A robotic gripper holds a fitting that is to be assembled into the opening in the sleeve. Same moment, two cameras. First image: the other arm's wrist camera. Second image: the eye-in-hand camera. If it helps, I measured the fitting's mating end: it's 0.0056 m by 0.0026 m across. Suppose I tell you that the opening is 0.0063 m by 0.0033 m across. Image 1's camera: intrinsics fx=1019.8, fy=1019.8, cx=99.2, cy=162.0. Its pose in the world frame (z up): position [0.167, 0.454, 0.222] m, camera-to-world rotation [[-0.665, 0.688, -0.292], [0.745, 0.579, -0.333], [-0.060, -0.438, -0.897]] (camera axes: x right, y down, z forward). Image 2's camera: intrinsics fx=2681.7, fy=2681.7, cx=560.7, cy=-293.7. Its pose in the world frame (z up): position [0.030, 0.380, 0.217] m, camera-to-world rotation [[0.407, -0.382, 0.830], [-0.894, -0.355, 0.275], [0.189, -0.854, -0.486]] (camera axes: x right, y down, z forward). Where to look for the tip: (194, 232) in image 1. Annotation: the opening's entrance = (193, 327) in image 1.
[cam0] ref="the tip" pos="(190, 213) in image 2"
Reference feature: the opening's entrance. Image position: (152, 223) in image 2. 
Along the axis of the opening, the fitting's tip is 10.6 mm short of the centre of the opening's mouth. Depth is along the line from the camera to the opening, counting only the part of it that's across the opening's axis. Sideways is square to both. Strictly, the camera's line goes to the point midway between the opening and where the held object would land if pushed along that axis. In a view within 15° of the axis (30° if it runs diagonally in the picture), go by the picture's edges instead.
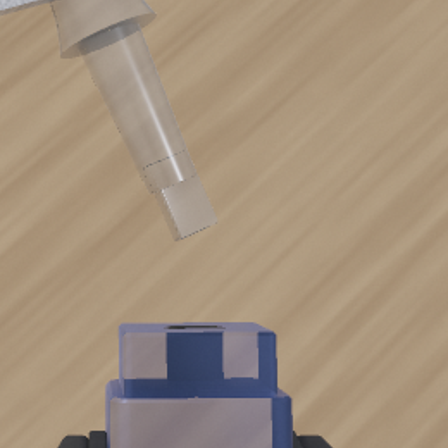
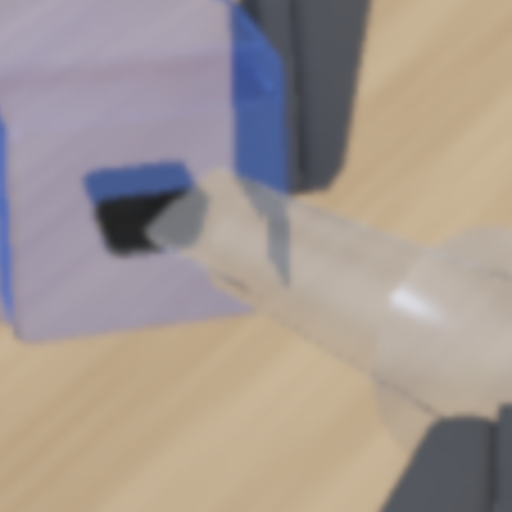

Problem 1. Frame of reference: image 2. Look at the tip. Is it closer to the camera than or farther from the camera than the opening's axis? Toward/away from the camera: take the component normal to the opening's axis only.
Closer
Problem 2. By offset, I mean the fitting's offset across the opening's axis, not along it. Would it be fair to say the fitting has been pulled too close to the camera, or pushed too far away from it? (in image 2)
pulled
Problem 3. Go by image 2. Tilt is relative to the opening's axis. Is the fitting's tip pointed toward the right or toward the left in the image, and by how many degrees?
Toward the left, 21°
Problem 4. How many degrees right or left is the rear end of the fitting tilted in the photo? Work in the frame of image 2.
21° right.
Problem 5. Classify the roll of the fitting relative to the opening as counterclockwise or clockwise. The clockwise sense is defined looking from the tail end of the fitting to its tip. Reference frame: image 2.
Counterclockwise
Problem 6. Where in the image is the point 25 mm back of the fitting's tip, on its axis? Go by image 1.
(103, 25)
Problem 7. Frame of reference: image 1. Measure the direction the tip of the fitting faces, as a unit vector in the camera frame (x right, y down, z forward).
[0.40, 0.92, -0.06]
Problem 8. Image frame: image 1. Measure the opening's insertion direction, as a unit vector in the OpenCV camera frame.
[0.01, 1.00, -0.08]
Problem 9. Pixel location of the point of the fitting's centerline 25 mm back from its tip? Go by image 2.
(486, 352)
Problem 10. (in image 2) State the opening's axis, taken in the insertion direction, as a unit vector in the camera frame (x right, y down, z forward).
[-0.33, -0.17, 0.93]
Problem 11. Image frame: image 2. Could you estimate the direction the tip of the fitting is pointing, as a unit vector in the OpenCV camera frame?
[-0.67, -0.13, 0.73]
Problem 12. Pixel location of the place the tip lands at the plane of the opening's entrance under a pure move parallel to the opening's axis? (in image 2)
(154, 151)
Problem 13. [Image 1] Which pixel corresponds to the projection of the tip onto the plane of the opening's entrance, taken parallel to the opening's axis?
(195, 330)
